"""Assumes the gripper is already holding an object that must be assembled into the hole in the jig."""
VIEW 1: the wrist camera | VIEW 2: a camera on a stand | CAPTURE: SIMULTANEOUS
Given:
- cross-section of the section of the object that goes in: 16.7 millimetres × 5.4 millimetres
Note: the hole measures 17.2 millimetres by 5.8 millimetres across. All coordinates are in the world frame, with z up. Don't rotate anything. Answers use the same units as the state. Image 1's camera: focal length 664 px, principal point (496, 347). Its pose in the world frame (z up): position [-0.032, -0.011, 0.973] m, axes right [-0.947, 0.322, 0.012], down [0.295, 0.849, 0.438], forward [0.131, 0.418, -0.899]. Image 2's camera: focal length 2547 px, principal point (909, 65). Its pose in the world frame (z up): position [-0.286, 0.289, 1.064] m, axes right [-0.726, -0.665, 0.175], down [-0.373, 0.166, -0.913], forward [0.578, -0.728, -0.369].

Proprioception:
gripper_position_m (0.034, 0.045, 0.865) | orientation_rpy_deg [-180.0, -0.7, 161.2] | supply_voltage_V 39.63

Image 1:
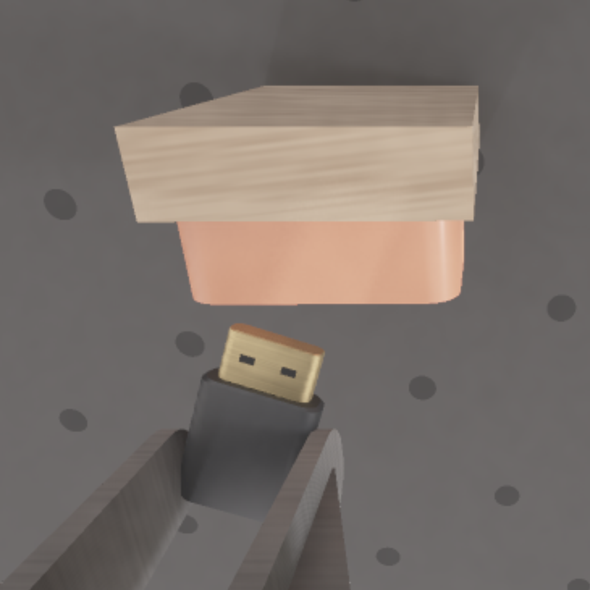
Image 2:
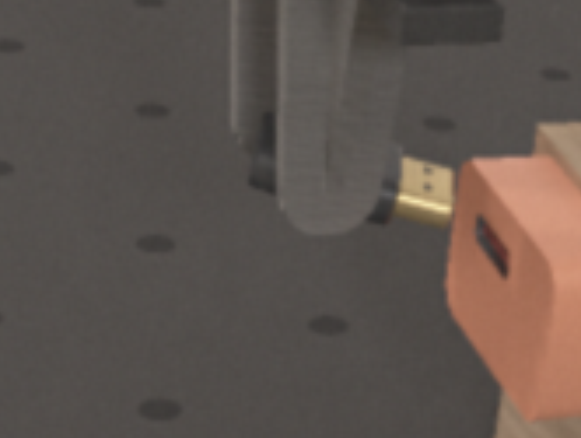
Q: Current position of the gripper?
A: (0.034, 0.045, 0.865)
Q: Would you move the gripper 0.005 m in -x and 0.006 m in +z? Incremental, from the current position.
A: (-0.005, 0.000, 0.006)
